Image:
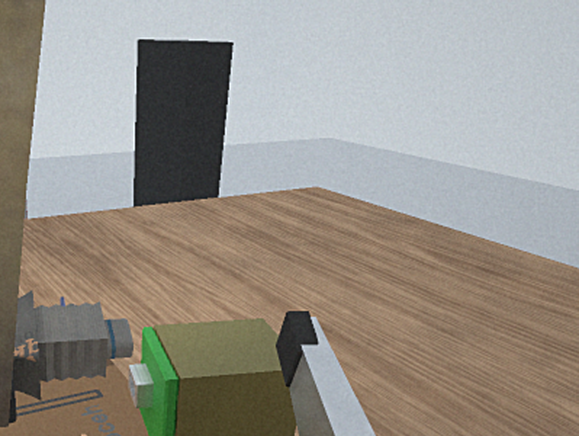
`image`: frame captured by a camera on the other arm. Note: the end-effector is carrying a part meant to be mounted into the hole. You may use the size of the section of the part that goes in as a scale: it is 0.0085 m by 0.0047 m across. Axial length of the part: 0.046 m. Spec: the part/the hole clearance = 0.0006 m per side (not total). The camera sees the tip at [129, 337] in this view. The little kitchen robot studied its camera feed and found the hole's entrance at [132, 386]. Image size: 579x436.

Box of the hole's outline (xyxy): [129, 375, 134, 397]
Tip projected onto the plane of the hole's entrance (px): [212, 331]
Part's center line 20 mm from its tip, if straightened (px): [25, 344]
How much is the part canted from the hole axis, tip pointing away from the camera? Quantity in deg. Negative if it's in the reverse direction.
0
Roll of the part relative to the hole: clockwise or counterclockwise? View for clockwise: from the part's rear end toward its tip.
Clockwise
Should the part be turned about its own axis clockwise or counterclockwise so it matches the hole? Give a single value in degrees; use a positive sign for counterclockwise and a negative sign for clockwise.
15
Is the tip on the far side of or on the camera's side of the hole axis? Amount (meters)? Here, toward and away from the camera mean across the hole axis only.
Unclear from this view: probably between 0.0990 m to the camera's side and 0.0860 m to the camera's side. I'd look again from closer, or from another side.
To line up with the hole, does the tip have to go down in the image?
Yes
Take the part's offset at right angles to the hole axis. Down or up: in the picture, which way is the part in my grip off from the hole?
up
